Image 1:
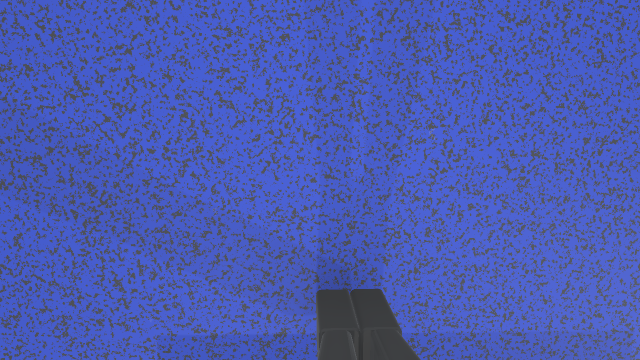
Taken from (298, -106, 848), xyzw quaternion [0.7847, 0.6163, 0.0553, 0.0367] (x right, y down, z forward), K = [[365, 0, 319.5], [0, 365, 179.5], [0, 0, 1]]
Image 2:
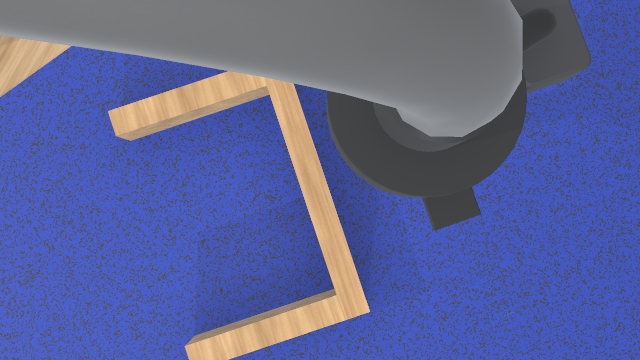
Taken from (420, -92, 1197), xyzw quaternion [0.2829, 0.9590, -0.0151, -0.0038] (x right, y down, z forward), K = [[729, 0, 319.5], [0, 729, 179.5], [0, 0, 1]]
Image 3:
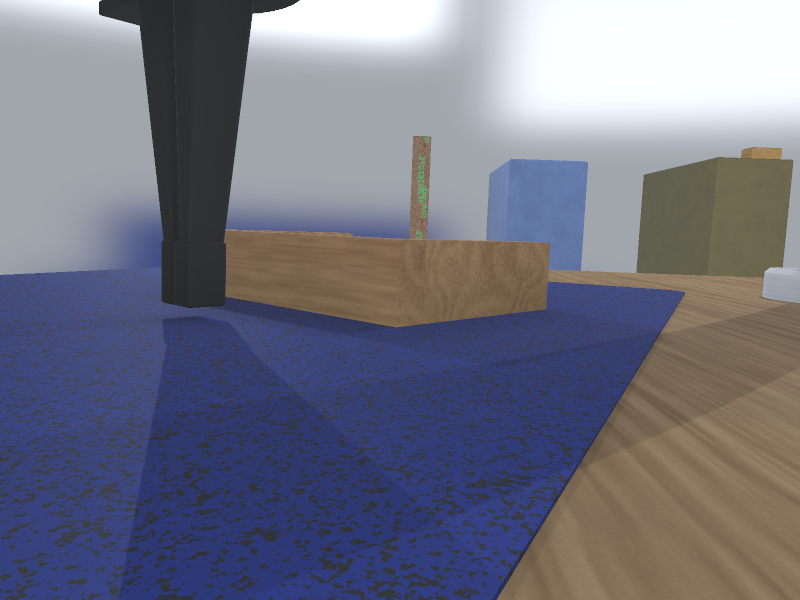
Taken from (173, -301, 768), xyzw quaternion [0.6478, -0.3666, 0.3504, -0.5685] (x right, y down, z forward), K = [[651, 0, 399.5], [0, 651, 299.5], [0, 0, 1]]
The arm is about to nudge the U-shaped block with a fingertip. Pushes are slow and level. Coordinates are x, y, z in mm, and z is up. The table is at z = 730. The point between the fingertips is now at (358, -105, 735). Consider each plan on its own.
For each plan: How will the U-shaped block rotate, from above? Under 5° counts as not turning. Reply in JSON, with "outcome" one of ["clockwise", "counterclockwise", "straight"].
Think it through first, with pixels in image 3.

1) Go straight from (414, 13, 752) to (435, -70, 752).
Center of mass: (333, 267)
Path: (115, 247) to (255, 254)
Looking along the push, its line passes 2 mm right of the center of mass.
The fingertip meets that side 61° from head-on, so it slides along it, and the force ends up left of the center of mass.
That turns it clockwise.
Answer: {"outcome": "clockwise"}

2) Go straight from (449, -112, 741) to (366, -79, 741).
Center of mass: (333, 267)
Path: (338, 280) to (162, 284)
Looking along the push, its line passes 1 mm left of the center of mass.
That leaves almost no lever to turn it.
Answer: {"outcome": "straight"}

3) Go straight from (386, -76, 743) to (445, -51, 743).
Center of mass: (333, 267)
Path: (192, 276) to (241, 268)
Looking along the push, its line passes 56 mm left of the center of mass.
Pushing on the left turns it clockwise.
Answer: {"outcome": "clockwise"}

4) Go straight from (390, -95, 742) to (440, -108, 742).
Center of mass: (333, 267)
Path: (231, 281) to (320, 278)
Looking along the push, its line passes 1 mm left of the center of mass.
That leaves almost no lever to turn it.
Answer: {"outcome": "straight"}

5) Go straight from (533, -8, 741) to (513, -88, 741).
Center of mass: (333, 267)
Path: (283, 262) to (364, 270)
Looking along the push, its line passes 59 mm left of the center of mass.
Pushing on the left turns it clockwise.
Answer: {"outcome": "clockwise"}

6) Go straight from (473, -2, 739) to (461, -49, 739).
Center of mass: (333, 267)
Path: (214, 267) to (259, 273)
Looking along the push, its line passes 1 mm right of the center of mass.
That leaves almost no lever to turn it.
Answer: {"outcome": "straight"}

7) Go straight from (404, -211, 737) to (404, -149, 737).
Center of mass: (333, 267)
Path: (484, 312) to (348, 298)
Looking along the push, its line passes 43 mm left of the center of mass.
Pushing on the left turns it clockwise.
Answer: {"outcome": "clockwise"}

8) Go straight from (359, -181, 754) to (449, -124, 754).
Center of mass: (333, 267)
Path: (355, 267) to (358, 254)
Looking along the push, its line passes 13 mm right of the center of mass.
Pushing on the right turns it counterclockwise.
Answer: {"outcome": "counterclockwise"}
